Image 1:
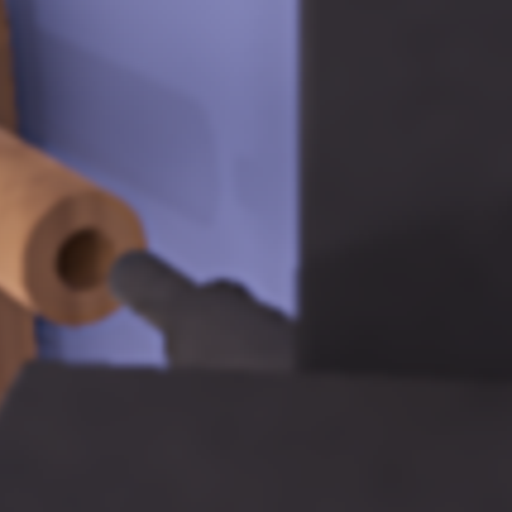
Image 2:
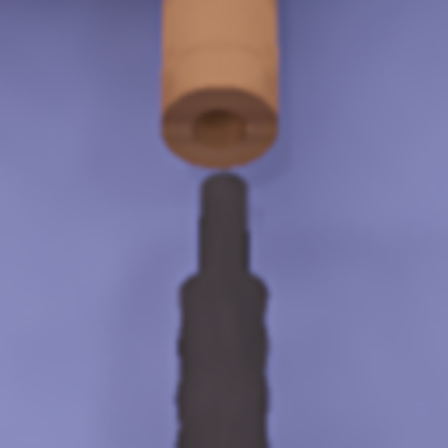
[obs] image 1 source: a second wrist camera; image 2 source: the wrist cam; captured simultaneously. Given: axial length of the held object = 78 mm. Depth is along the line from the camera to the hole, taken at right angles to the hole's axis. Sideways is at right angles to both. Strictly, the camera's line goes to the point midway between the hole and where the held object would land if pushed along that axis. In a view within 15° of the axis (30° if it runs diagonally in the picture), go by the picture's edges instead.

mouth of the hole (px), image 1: [85, 259]
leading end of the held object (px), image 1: [134, 276]
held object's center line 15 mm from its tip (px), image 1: [213, 332]
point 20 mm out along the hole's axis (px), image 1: [194, 329]
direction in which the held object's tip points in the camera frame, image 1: [-0.59, -0.43, 0.69]
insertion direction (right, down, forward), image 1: [-0.63, -0.41, 0.66]
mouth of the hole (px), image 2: [219, 129]
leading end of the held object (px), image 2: [224, 188]
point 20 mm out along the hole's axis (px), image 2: [218, 274]
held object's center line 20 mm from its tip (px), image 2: [223, 333]
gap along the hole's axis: 7 mm
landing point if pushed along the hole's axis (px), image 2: [224, 136]
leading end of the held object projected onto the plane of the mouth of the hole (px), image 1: [95, 252]
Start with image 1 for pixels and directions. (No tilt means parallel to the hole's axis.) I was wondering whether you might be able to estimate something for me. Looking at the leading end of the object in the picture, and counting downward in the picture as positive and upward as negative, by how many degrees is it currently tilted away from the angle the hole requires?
-2°
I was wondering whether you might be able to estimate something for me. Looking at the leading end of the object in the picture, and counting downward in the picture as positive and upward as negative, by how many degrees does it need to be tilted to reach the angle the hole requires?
+2°
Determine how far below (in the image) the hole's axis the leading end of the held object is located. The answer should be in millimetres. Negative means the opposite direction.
-1
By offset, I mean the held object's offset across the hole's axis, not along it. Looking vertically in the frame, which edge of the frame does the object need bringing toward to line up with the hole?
The bottom edge
